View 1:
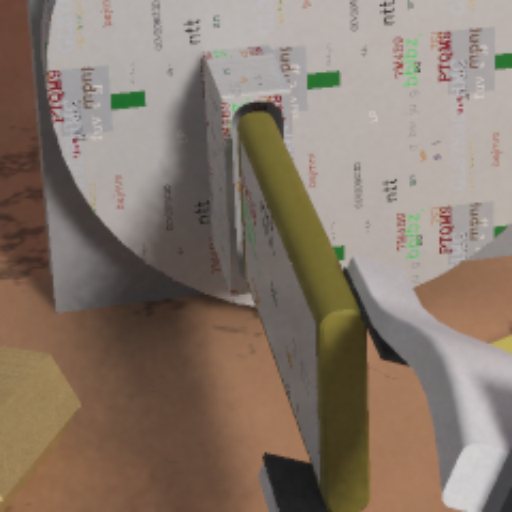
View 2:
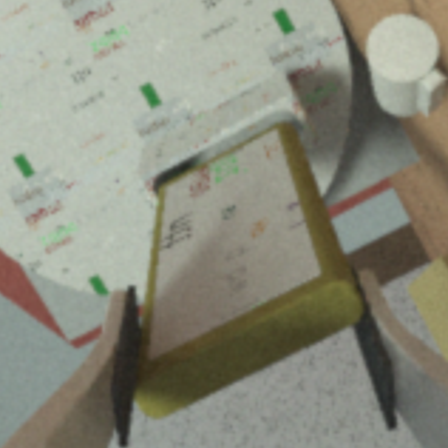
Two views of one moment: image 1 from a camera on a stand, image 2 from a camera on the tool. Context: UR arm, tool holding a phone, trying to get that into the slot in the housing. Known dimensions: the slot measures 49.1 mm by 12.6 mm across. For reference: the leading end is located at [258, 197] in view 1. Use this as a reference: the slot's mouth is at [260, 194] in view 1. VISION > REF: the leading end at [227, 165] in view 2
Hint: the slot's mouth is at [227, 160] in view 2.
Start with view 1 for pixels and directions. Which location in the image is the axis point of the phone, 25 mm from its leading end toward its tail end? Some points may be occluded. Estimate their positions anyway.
[277, 243]

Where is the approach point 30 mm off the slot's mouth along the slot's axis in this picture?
[282, 249]

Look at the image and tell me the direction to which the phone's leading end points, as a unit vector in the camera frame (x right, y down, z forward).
[-0.23, -0.32, 0.92]

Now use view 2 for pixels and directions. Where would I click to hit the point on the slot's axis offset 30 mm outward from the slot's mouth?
[231, 197]

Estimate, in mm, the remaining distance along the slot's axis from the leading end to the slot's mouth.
2.5 mm

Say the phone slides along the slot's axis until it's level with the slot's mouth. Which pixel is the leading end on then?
[227, 163]

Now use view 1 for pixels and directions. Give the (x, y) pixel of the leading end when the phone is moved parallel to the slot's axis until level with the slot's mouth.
[257, 193]

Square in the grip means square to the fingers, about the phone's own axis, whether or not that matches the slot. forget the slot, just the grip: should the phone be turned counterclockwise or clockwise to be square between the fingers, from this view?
clockwise

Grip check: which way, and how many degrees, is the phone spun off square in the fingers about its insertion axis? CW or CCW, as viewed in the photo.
CCW 23.7°

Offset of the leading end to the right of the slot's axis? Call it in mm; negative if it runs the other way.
-0.7
